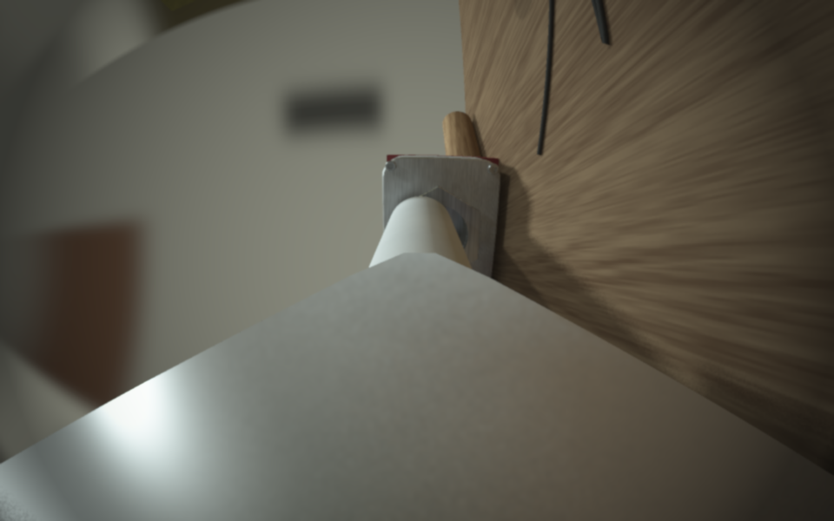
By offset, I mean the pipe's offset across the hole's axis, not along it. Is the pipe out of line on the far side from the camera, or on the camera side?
On the camera side, 7.7 mm.

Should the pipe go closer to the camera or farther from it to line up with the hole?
Farther

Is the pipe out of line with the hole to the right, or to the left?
left

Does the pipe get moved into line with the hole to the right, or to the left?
right
